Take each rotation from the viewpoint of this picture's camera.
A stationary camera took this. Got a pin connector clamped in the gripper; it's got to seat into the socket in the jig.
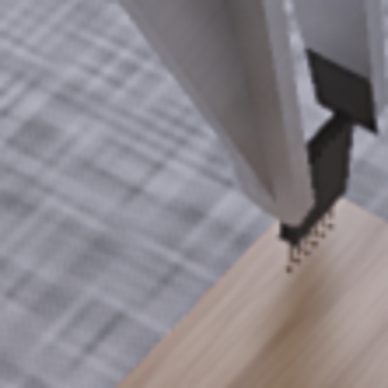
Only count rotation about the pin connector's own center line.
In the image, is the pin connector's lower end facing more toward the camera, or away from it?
away

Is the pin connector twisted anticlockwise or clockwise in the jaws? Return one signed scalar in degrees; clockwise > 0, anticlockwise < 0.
0
